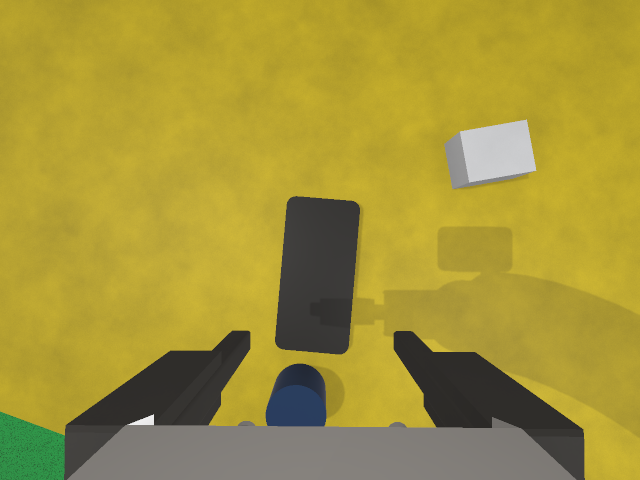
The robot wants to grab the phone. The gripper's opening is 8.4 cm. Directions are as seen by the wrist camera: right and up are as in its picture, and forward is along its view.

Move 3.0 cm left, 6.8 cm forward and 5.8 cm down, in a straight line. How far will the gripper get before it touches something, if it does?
All the way

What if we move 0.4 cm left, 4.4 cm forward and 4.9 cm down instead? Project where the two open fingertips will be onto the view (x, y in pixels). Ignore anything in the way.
(262, 377) and (369, 377)

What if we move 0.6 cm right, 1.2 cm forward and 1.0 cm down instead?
(265, 347) and (396, 348)

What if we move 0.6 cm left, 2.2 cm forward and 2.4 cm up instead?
(252, 291) and (374, 291)

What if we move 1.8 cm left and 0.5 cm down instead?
(220, 349) and (363, 349)

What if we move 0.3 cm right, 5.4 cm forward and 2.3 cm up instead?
(275, 283) and (375, 284)

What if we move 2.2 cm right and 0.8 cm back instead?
(285, 347) and (438, 348)

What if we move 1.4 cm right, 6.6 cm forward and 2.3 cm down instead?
(290, 332) and (385, 333)

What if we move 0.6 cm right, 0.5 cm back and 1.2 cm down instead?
(257, 366) and (406, 367)
